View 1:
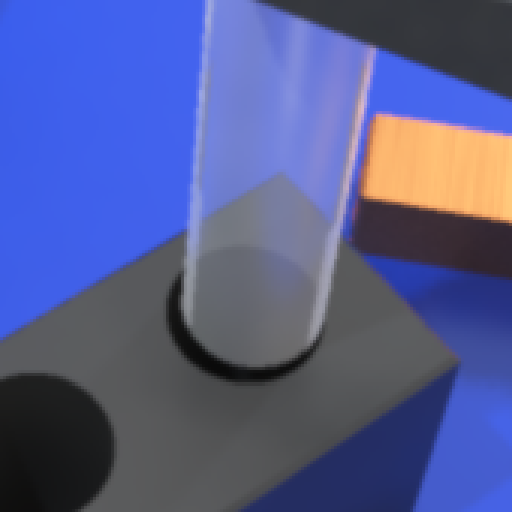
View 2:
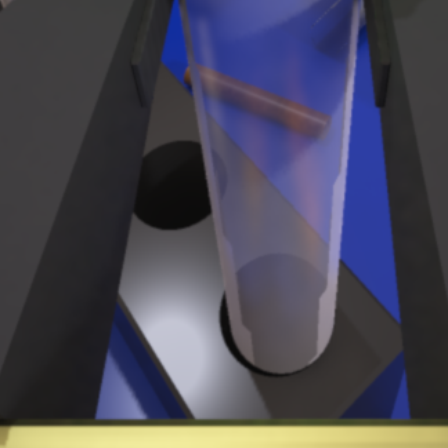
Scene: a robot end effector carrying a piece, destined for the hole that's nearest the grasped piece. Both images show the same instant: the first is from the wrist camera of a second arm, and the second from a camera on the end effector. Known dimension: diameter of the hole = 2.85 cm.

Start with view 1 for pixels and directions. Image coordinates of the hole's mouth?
(245, 313)
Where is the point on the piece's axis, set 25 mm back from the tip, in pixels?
(263, 230)
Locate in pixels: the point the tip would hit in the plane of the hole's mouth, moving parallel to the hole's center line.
(252, 308)
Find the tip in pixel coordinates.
(252, 307)
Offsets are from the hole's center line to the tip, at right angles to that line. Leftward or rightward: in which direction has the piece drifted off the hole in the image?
Rightward
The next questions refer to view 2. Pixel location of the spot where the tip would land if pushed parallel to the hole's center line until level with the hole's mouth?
(282, 316)
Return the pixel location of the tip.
(282, 316)
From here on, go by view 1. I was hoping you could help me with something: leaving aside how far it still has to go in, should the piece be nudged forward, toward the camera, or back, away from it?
forward
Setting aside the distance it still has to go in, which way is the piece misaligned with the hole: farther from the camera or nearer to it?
Farther
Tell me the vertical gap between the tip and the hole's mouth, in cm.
0.0
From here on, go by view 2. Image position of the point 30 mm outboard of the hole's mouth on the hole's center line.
(274, 251)
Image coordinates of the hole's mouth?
(277, 310)
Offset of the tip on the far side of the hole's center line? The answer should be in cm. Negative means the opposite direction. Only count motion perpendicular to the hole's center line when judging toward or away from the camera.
-0.1
